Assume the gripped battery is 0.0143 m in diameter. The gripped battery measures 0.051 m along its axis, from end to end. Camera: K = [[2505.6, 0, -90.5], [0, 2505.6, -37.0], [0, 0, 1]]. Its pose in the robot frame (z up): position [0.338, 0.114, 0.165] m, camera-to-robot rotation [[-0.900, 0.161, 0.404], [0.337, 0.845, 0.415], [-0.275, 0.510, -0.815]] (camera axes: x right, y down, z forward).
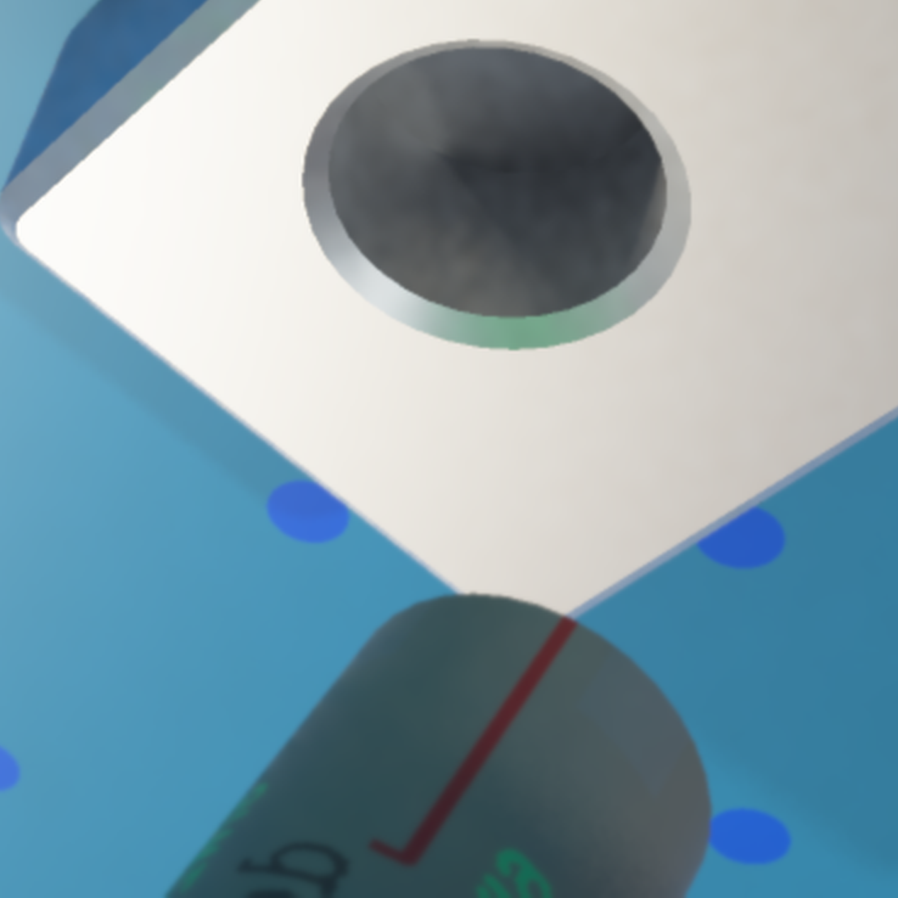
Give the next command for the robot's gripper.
Tilt the gripped battery's rear end 17 degrees right and 11 degrees to the far side, pivoting on its leading end. Move the gripped battery 4.1 mm left and 2.8 mm to the near side. Then push it straight in.
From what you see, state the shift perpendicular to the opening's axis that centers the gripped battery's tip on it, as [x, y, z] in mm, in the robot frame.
[3.0, -3.9, 0.0]
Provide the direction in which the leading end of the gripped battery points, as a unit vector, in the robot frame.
[-0.22, 0.26, -0.94]
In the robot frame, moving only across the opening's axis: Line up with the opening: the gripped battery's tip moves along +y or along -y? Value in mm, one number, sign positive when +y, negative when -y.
-3.9
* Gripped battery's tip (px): (525,758)
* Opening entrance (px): (492,200)
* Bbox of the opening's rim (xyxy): [325, 60, 664, 331]
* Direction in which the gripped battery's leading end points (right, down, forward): [0.55, -0.30, 0.78]
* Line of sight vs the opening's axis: 36 degrees
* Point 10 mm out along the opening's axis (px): (473,331)
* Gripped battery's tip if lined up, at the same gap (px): (421,686)
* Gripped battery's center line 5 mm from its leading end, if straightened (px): (515,864)
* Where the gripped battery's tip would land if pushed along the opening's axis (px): (573,258)
